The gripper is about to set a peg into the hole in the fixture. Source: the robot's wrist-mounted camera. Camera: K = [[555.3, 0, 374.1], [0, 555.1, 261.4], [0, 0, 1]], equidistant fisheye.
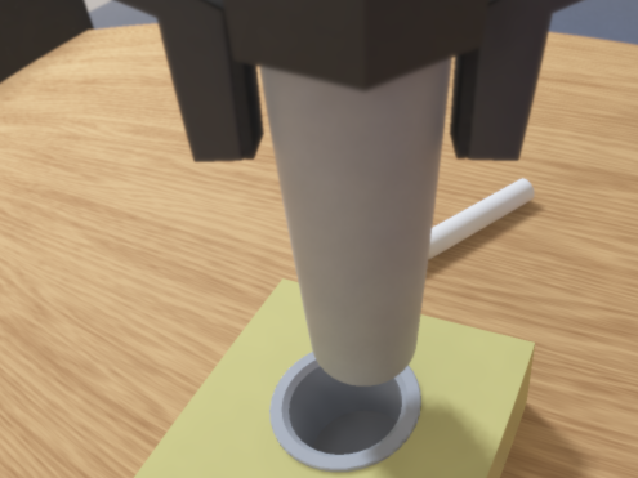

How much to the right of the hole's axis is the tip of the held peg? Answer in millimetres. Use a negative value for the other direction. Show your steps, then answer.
Lower end at [364, 337], hole at [343, 400]
Gap along the axis ≈ 22.2 mm
Pushed straight in, it lands at [375, 385]
Its miss has a component of 34.4 px right
Scale that way ≈ 3.47 px/mm
Offset = 34.4 / 3.47 = 9.9 mm
Answer: +9.9
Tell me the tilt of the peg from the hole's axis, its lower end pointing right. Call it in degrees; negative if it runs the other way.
-5
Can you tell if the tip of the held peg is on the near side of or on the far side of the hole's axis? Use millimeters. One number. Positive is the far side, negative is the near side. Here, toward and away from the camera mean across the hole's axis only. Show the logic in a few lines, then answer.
Lower end at [364, 337], hole at [343, 400]
Gap along the axis ≈ 22.2 mm
Pushed straight in, it lands at [375, 385]
Its miss has a component of 6.5 px to the far side
Scale that way ≈ 2.82 px/mm
Offset = 6.5 / 2.82 = 2.3 mm
Answer: +2.3
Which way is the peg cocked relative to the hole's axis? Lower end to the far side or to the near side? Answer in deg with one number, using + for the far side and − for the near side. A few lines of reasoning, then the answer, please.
Lower end at [364, 337]
50 mm back along its center line: [359, 208]
If it were straight, that would be at [327, 177]
The difference has a component of 32.2 px to the near side
At about 2.94 px/mm, that's 32.2 / 2.94 = 11.0 mm
Its tail end leans asin(11.0 / 50) = 13° that way, so its lower end points to the far side
Answer: +13
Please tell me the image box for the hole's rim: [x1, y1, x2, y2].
[287, 355, 401, 451]
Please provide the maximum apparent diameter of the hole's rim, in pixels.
115
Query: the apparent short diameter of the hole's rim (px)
94
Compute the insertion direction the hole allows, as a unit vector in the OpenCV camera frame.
[0.13, 0.73, 0.67]
